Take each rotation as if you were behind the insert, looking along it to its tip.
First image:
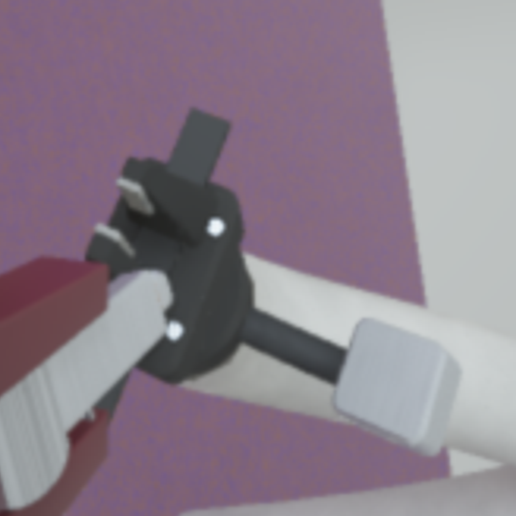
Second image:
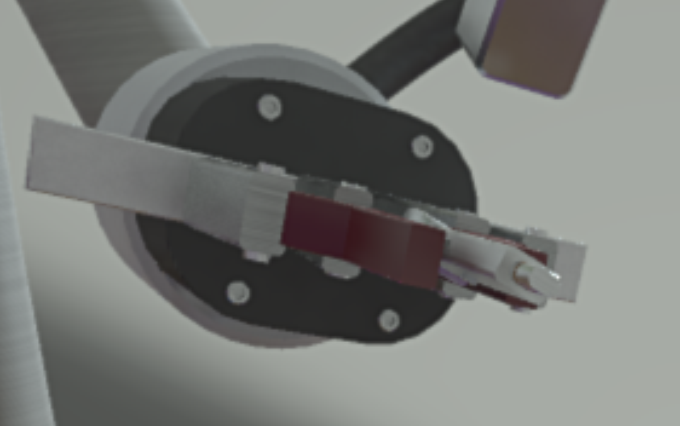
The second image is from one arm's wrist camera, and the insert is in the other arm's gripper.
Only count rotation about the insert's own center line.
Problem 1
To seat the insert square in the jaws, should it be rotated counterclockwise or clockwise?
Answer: Clockwise

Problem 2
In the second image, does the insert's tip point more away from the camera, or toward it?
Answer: Toward

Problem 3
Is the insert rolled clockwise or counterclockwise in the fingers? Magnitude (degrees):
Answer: Counterclockwise, 18°
